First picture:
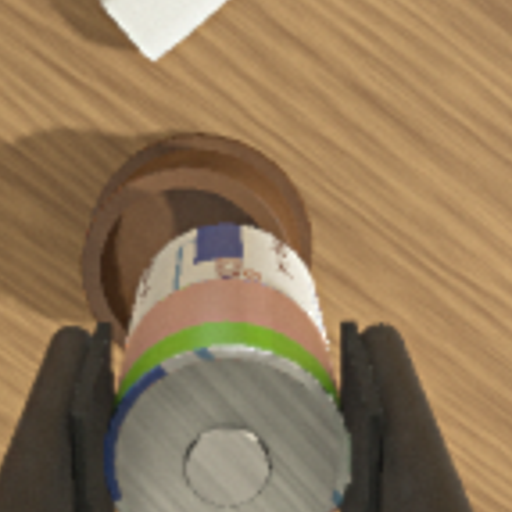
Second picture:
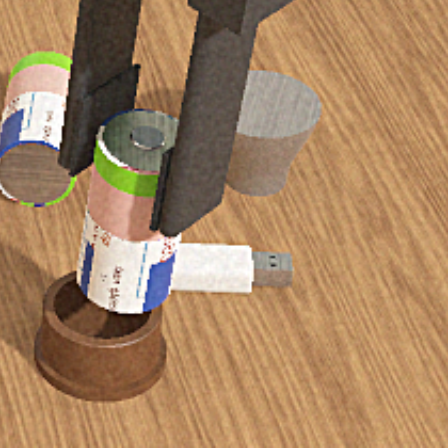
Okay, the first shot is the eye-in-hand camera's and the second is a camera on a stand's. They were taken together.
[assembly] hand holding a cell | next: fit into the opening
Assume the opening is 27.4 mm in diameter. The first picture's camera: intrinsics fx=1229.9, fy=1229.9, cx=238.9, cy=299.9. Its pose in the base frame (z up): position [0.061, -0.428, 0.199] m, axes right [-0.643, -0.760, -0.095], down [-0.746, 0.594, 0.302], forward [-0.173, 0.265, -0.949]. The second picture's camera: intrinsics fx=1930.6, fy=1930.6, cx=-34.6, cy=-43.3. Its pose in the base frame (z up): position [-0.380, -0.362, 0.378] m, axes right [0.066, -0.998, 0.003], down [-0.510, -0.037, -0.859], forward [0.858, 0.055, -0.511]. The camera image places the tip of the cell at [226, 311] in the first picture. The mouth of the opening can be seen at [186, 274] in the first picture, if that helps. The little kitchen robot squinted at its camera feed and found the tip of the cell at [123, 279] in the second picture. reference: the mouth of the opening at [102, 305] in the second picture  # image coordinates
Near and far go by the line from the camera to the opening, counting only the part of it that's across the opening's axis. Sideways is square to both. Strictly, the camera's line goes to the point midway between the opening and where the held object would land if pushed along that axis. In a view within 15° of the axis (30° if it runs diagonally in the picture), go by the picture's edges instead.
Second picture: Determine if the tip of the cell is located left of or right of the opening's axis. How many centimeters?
0.54 cm right
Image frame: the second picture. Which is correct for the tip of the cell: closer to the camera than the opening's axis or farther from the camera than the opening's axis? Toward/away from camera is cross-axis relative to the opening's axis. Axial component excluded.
closer
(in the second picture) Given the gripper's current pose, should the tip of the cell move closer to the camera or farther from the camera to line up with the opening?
farther
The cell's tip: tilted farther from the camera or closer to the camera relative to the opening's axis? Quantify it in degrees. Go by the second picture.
4° farther
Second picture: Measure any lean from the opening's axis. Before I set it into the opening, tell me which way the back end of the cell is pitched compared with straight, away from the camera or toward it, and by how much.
Toward the camera by 4°
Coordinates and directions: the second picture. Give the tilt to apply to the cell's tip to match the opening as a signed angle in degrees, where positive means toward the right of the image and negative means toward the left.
+5°
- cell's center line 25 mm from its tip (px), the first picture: [226, 375]
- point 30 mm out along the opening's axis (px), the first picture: [155, 339]
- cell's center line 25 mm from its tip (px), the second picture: [135, 211]
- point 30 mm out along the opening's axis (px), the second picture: [106, 220]
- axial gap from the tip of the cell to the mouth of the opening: 1.45 cm
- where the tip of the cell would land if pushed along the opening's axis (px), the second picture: [121, 320]
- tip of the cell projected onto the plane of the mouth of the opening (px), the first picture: [236, 282]
